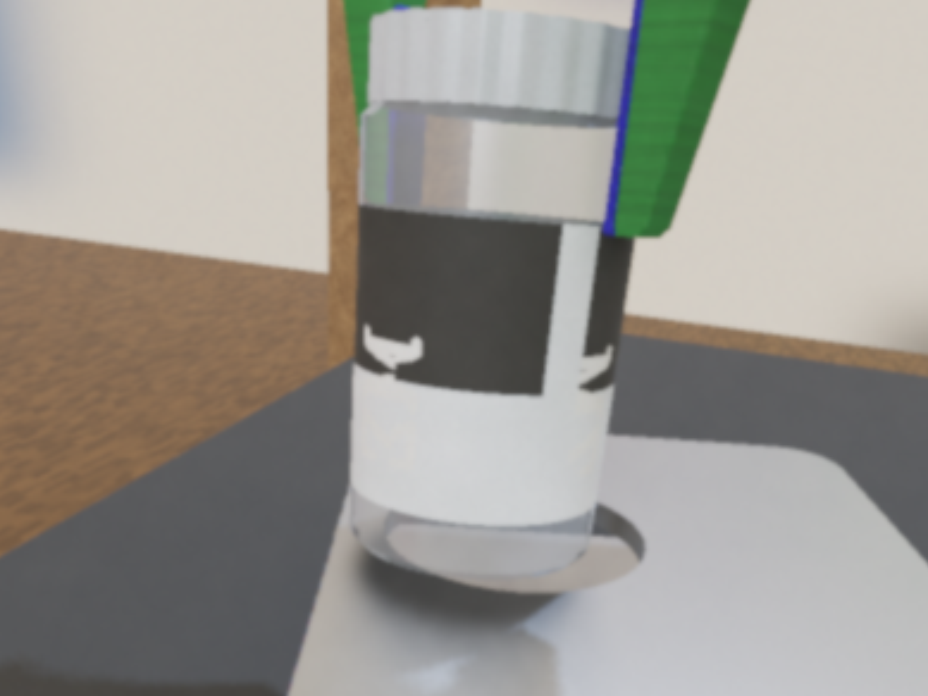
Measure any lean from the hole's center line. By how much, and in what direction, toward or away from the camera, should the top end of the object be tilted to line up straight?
5.5° toward the camera
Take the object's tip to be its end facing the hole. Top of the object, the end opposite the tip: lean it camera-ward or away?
Camera-ward
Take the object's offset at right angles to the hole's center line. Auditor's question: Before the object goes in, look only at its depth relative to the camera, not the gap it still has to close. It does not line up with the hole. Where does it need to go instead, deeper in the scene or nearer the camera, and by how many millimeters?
Deeper in the scene, 12.8 mm
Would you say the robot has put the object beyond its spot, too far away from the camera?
No
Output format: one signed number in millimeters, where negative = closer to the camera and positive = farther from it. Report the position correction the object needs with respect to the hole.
12.8
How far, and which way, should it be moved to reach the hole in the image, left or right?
10.0 mm right
